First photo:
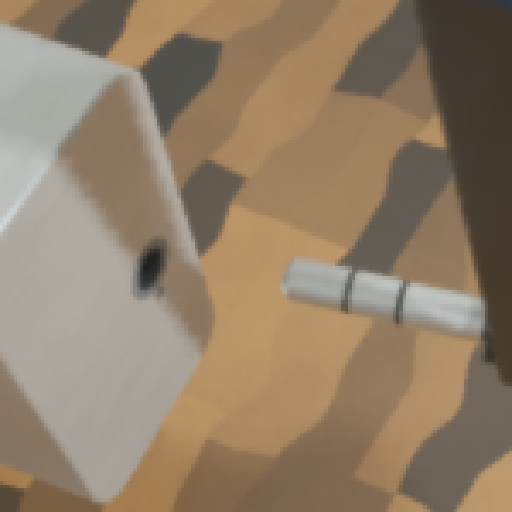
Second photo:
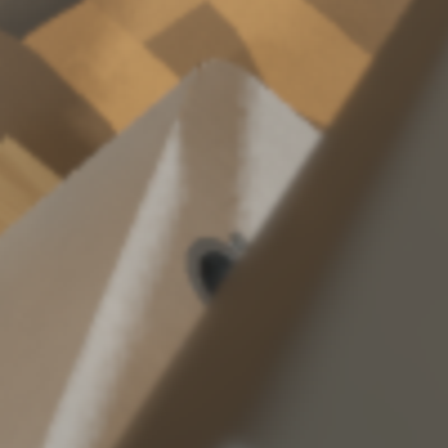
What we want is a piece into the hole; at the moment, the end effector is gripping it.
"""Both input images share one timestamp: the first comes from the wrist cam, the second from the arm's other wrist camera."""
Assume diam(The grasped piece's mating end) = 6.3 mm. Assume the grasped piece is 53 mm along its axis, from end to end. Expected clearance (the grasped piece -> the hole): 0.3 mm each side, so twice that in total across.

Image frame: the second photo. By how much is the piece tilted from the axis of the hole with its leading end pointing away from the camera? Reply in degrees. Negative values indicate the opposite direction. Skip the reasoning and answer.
3
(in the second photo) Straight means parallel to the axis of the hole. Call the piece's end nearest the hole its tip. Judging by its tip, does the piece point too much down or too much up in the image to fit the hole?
down
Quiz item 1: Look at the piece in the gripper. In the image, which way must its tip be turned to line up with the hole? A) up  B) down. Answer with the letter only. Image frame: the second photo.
A
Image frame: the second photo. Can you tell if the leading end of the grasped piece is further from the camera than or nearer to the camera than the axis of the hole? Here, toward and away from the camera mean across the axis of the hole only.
Nearer
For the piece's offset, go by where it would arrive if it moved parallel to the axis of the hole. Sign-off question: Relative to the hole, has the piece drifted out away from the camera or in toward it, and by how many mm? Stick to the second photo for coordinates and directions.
In toward the camera, 7 mm
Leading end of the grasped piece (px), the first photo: [287, 277]
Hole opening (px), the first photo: [150, 269]
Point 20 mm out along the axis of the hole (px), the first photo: [272, 314]
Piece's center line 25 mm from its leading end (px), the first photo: [457, 315]
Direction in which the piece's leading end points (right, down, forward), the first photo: [-0.97, -0.22, 0.05]
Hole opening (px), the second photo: [225, 281]
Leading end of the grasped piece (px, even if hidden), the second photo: [354, 175]
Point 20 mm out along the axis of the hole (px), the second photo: [372, 164]
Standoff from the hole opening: 22 mm
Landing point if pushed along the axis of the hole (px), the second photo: [188, 309]
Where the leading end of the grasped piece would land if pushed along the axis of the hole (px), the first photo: [150, 227]
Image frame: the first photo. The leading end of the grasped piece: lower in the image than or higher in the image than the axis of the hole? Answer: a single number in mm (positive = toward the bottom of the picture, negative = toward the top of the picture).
-6
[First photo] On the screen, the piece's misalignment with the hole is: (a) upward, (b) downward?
(a) upward
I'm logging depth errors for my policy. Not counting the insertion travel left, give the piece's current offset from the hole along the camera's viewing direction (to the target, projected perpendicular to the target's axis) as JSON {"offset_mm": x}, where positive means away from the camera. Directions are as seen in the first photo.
{"offset_mm": -5}
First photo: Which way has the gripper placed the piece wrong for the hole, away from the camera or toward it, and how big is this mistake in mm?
Toward the camera, 5 mm.
